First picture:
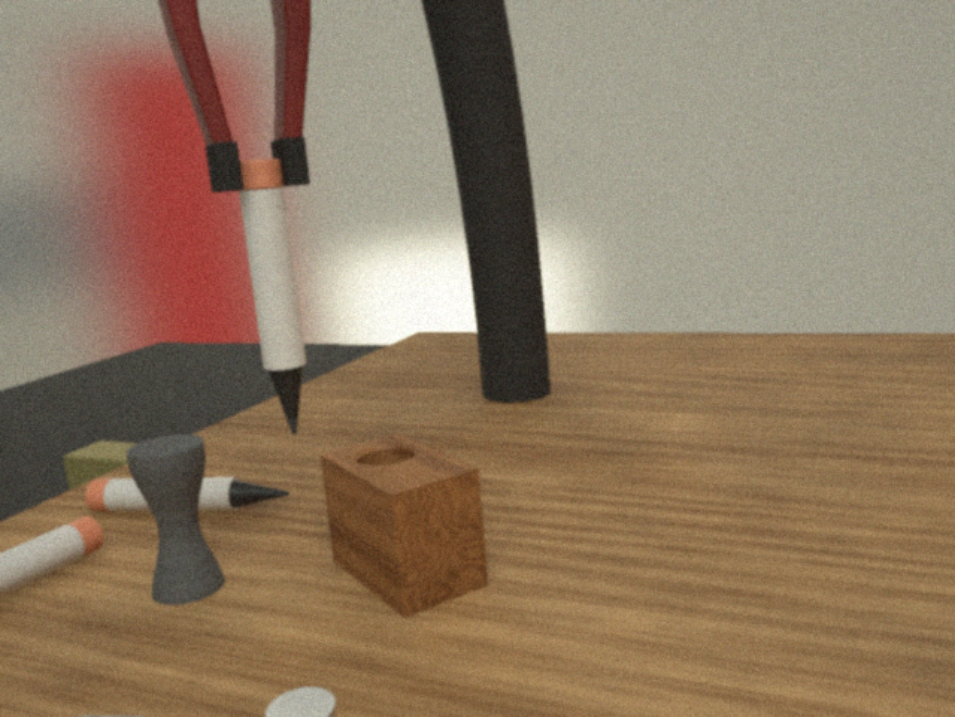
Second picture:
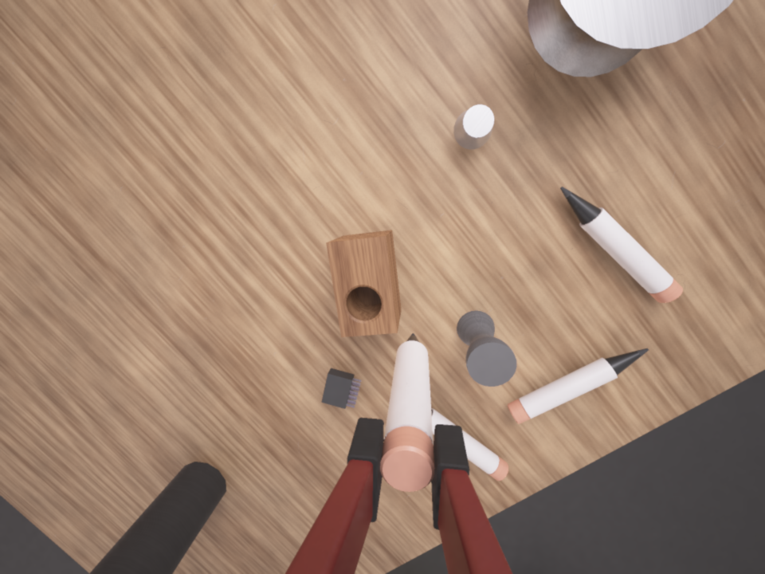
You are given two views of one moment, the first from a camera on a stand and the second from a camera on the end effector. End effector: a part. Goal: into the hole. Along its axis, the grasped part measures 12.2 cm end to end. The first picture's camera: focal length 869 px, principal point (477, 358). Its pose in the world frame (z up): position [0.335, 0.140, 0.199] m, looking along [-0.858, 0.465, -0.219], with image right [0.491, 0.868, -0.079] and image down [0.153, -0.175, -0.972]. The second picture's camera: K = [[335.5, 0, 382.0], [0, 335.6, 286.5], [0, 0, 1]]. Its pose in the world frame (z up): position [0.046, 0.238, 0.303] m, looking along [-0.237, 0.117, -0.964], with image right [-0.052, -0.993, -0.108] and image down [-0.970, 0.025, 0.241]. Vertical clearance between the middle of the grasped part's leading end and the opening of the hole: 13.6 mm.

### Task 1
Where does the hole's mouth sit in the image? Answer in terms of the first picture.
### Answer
(385, 454)
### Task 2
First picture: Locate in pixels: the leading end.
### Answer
(294, 434)
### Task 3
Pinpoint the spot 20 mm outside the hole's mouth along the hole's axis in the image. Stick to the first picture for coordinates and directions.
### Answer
(380, 412)
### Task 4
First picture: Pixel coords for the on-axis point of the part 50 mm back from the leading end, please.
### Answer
(280, 326)
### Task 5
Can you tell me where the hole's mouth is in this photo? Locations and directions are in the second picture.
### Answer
(363, 304)
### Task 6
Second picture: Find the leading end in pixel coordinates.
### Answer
(413, 334)
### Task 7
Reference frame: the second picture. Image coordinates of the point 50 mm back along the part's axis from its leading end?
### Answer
(411, 369)
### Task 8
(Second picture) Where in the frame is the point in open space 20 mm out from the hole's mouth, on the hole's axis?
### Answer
(358, 313)
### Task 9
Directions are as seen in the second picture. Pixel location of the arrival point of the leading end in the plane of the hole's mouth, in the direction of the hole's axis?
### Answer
(413, 327)
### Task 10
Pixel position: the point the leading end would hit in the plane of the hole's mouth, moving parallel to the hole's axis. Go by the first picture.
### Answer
(298, 462)
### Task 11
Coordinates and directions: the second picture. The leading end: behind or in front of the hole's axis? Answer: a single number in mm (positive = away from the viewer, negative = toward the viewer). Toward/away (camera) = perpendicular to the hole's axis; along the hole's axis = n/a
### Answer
6.6
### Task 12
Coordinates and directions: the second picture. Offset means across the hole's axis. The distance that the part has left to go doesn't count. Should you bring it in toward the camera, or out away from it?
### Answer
In toward the camera
